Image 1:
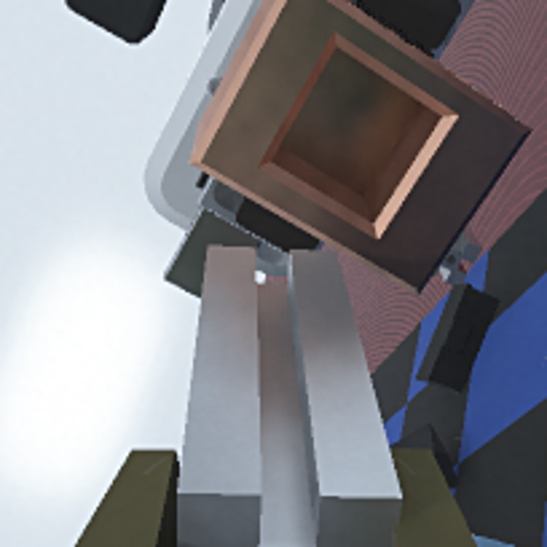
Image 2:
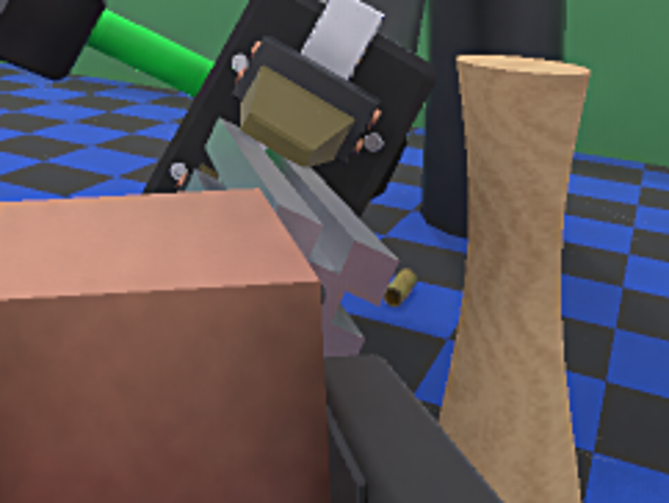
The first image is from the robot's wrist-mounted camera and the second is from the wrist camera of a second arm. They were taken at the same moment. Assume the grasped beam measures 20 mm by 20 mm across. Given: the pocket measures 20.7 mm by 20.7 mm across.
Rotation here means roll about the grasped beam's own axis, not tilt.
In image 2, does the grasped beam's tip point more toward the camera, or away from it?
toward
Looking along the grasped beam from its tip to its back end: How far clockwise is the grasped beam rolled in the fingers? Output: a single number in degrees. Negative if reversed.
-4
